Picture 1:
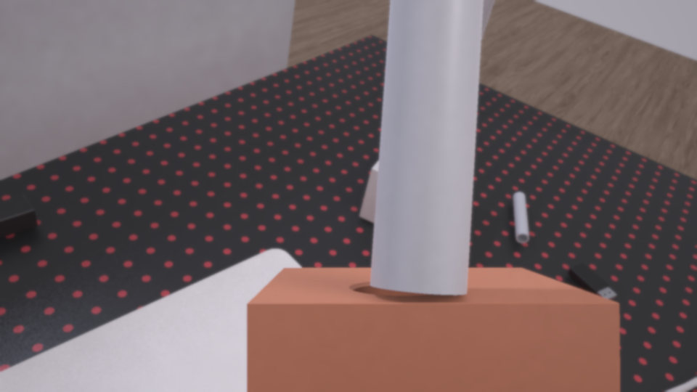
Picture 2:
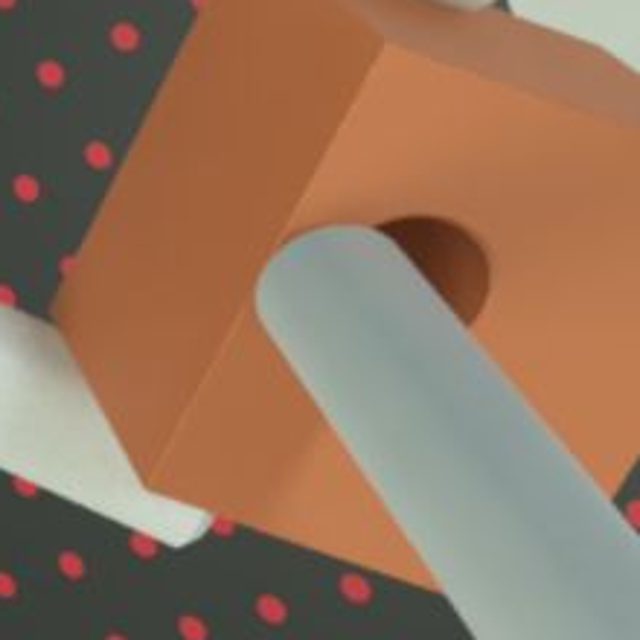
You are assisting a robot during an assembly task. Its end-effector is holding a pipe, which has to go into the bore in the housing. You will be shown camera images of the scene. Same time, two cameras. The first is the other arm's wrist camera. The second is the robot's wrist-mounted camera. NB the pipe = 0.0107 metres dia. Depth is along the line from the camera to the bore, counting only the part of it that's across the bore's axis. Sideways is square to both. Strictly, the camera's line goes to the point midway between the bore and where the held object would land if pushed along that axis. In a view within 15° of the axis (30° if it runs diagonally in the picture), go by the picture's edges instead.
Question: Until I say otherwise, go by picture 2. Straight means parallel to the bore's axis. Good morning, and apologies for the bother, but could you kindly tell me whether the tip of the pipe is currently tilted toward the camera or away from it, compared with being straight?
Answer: Toward

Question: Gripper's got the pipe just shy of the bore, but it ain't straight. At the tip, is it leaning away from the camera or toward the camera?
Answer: Toward

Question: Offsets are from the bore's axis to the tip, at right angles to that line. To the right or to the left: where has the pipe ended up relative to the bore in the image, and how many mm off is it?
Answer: To the left, 4.2 mm

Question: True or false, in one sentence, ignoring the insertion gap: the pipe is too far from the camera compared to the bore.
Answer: False, it is not too far from the camera.

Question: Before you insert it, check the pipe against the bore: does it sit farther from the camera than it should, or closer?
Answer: Closer

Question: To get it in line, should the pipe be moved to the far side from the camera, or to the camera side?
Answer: To the far side from the camera, 4.1 mm.
